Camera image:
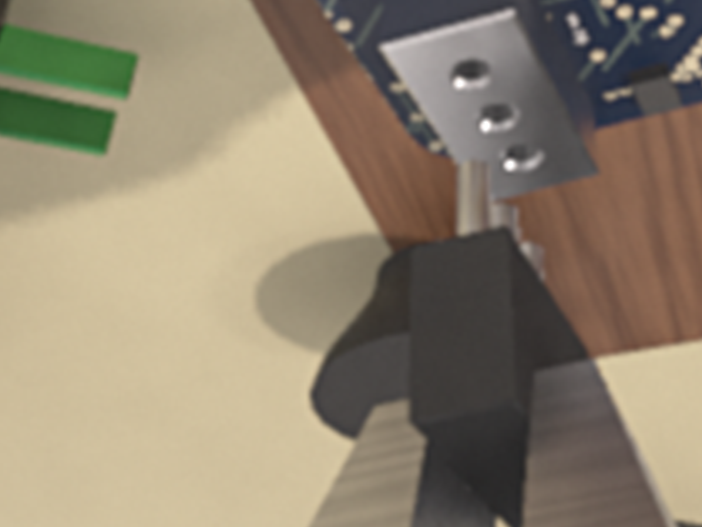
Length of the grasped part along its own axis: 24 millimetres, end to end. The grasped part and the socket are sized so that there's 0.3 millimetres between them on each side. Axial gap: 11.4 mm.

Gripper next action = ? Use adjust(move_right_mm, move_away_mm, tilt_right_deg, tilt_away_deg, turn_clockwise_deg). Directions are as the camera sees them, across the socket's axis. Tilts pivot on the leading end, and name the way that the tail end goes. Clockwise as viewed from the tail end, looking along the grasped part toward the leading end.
adjust(0.0, 0.0, 0, 0, 0)

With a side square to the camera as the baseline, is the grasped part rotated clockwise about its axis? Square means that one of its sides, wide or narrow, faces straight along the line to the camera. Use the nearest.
No

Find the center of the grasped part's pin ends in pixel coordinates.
[501, 212]

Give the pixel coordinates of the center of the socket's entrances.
[497, 116]

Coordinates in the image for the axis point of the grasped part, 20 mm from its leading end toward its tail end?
[511, 420]

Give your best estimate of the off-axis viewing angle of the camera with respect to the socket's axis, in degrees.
54°

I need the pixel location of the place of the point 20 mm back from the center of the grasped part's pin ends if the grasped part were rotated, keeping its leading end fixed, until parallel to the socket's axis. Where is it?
[511, 420]

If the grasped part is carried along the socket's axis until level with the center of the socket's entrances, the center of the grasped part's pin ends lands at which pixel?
[496, 116]

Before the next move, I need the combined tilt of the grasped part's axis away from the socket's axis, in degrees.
0°
